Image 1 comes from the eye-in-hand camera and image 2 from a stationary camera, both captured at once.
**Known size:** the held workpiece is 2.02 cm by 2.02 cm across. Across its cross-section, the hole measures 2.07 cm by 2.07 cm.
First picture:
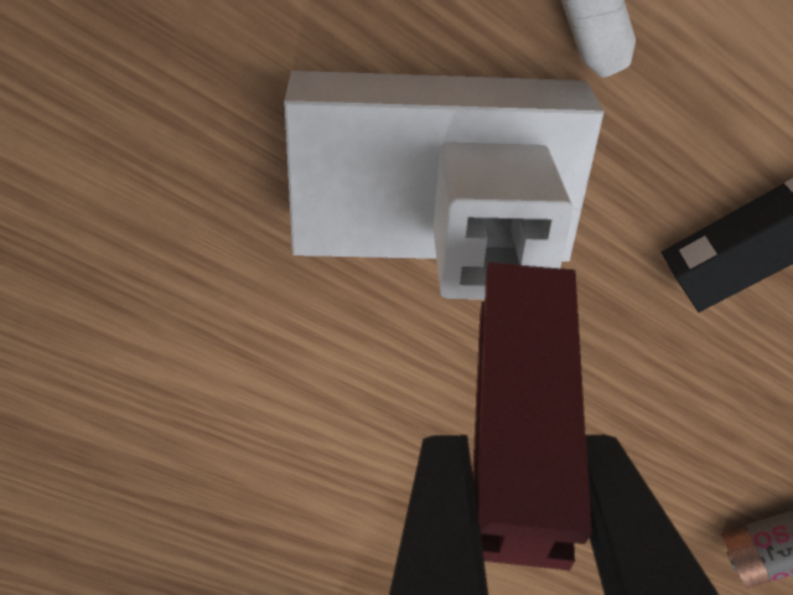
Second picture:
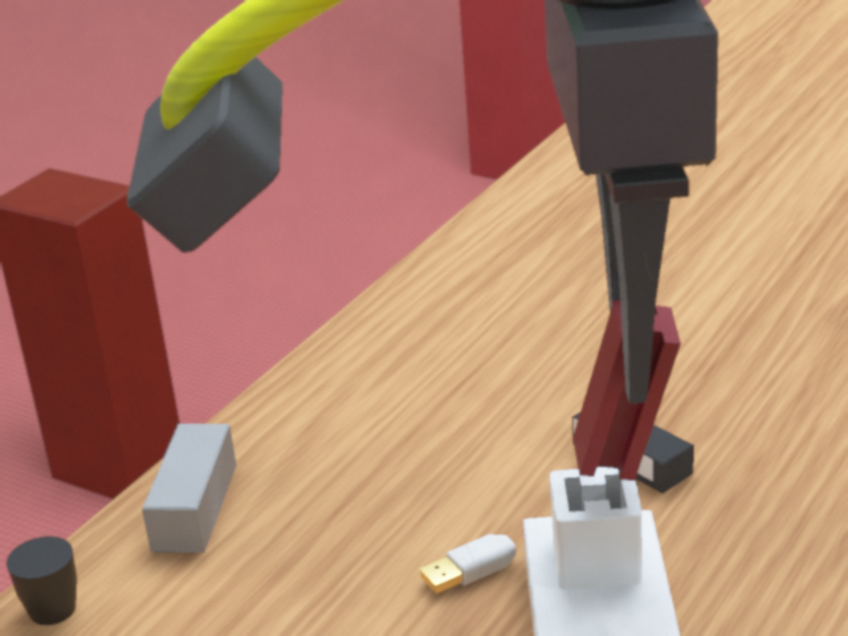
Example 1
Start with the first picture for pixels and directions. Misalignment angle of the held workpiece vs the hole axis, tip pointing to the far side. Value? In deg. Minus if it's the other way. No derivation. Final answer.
-11
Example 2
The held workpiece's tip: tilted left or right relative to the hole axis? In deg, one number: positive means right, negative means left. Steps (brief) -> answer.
Tip at [525, 293]
50 mm back along its center line: [526, 486]
If it were straight, that would be at [568, 455]
The difference has a component of 50.1 px left
At about 5.21 px/mm, that's 50.1 / 5.21 = 9.6 mm
Its rear end leans asin(9.6 / 50) = 11° that way, so its tip points right
So: 11
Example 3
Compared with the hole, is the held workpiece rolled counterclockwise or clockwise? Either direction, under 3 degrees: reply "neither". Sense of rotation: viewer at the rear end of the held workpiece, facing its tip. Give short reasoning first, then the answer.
Across its tip, its midline runs from [483, 289] to [567, 296]
Matched to the hole, that would run from [483, 288] to [567, 297]
So it's rolled about 2° counterclockwise
So: neither
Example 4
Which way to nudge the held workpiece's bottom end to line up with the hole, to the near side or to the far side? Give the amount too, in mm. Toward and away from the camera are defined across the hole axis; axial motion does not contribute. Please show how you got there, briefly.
The first picture: tip at [525, 293], hole at [504, 253]
The second picture: tip at [603, 459], hole at [595, 492]
Let g be the gap along the axis, d the offset away from the first picture's camera, and s the offset to the right in the first picture
s ≈ 2.5 mm
In the first picture it looks 10.6 mm out along the axis: 0.58 g + 0.81 d - 0.01 s = 10.6
In the second picture it looks 3.3 mm across the axis (right is positive): 0.91 d - 0.42 s = 3.3
Solving: g = 11.6 mm, d = 4.8 mm
So: near side, 4.8 mm
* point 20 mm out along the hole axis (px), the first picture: [516, 302]
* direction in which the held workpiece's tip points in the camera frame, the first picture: [0.11, -0.78, 0.62]
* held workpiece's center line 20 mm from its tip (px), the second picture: [616, 416]
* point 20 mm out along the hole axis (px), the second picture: [593, 446]
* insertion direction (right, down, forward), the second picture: [0.08, 0.86, 0.50]
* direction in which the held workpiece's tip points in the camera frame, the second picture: [-0.17, 0.79, 0.59]
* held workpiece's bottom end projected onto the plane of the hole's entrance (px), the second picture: [603, 485]
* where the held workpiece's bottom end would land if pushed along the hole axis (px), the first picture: [517, 265]
